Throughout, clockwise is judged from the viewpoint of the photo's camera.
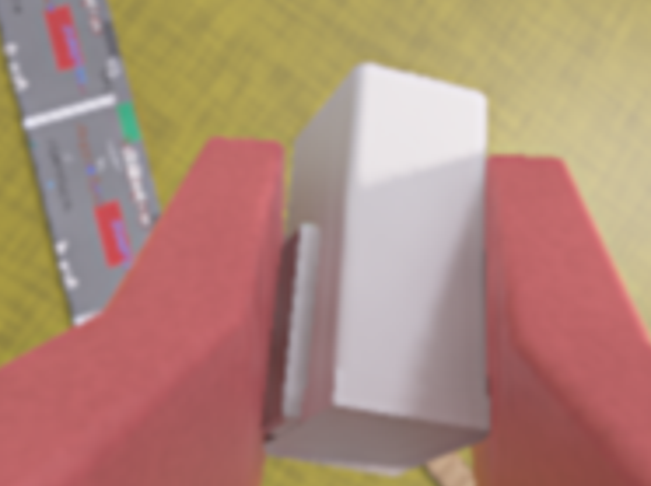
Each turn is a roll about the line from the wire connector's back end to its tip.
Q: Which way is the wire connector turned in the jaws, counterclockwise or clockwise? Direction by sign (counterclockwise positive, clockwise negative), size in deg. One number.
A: -21.8
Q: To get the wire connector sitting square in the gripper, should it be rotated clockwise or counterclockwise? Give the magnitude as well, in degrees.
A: counterclockwise, 21.8°
